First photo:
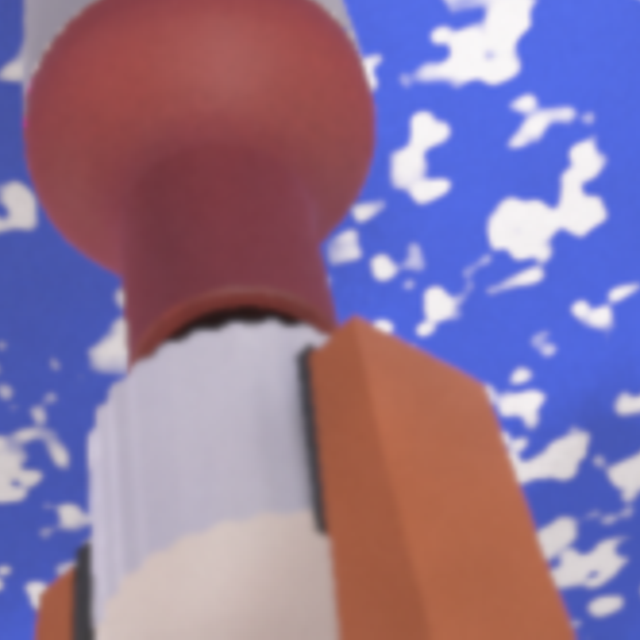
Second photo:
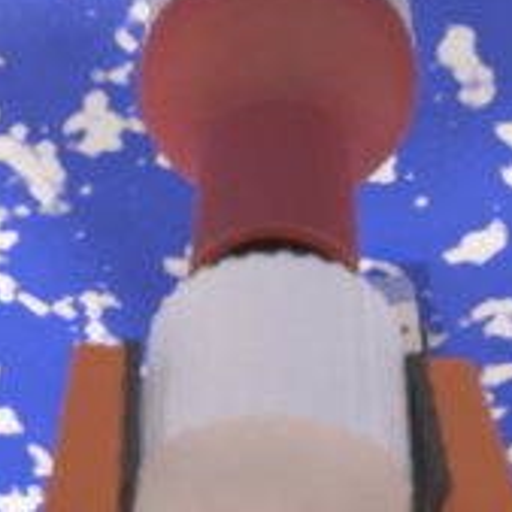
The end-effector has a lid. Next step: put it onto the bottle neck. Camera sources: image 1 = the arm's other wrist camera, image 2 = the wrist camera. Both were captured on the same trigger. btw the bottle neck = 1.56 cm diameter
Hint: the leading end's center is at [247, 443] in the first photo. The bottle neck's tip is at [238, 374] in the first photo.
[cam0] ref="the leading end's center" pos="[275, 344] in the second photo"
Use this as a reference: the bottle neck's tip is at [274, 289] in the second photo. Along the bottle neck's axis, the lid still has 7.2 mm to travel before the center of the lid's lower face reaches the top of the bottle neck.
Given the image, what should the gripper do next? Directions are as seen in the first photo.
It's lined up and straight, so slide it straight on.
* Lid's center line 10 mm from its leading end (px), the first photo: [262, 546]
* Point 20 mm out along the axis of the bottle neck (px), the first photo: [268, 575]
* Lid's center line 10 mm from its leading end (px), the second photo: [272, 430]
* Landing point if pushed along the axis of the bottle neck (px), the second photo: [276, 288]
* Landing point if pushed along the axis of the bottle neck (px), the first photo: [237, 377]
